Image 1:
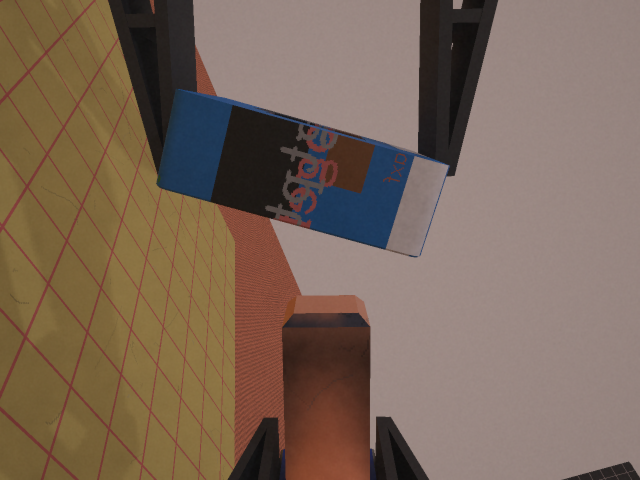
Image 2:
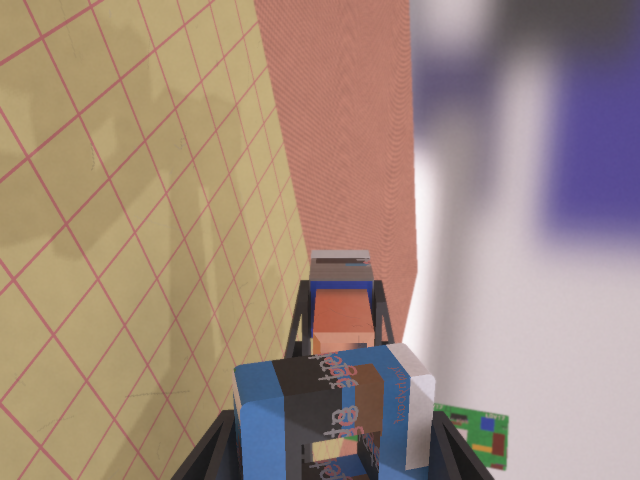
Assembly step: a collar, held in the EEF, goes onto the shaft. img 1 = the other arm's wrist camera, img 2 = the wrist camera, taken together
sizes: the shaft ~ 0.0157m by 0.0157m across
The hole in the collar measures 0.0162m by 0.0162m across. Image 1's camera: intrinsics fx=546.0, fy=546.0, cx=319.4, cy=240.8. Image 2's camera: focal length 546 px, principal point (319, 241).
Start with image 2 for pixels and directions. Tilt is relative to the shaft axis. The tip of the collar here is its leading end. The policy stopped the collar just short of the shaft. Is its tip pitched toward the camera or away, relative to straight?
Its tip is pitched toward the camera.
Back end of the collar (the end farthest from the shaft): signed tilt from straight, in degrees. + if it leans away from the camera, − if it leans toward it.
2.9°
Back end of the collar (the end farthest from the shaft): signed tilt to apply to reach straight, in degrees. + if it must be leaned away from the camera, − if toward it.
-2.9°
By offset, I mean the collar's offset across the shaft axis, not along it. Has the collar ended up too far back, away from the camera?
Yes
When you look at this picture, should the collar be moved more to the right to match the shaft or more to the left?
right
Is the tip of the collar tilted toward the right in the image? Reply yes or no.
no
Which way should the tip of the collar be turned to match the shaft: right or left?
Right
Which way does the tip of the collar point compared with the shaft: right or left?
Left
